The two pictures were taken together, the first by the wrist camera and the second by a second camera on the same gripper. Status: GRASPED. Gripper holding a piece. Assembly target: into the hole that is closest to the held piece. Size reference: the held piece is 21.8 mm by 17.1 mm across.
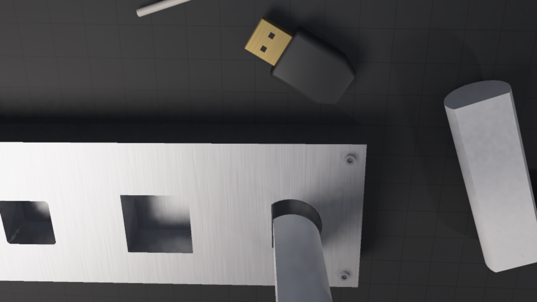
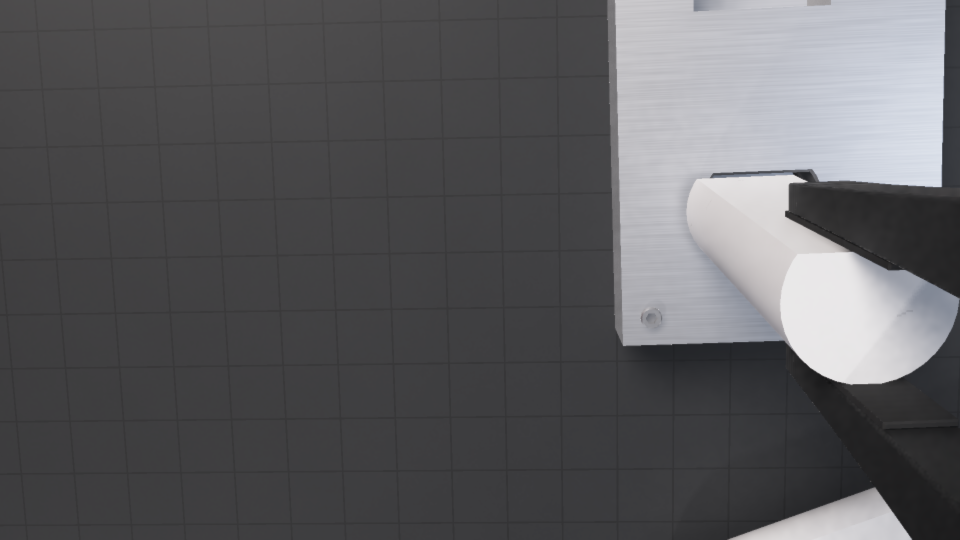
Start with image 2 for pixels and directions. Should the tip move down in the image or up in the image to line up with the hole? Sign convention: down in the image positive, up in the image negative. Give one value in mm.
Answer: 0
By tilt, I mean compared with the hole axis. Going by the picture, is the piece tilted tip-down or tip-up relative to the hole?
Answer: tip-up
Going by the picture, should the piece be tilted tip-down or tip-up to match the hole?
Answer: tip-down
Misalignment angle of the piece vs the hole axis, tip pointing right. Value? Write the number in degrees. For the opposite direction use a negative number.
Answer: -1
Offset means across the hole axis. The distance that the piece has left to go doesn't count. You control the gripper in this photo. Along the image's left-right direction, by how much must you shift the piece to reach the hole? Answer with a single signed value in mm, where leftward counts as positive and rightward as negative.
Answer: -4 mm
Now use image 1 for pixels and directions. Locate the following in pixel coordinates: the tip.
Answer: (290, 240)
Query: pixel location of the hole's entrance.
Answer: (290, 226)
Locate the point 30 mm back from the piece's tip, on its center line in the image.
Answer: (295, 291)
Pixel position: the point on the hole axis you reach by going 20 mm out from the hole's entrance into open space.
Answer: (289, 258)
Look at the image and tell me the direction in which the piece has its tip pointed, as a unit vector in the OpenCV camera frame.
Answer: [-0.02, -0.41, 0.91]
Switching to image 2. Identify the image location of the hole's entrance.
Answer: (762, 207)
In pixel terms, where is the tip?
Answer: (744, 209)
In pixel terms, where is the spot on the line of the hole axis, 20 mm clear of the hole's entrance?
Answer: (789, 217)
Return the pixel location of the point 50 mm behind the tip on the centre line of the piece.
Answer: (823, 267)
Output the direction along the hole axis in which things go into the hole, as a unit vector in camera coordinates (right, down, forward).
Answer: [0.04, -0.15, 0.99]
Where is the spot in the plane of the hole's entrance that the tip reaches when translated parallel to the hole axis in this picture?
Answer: (741, 208)
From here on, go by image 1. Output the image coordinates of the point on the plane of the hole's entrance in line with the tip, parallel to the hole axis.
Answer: (290, 235)
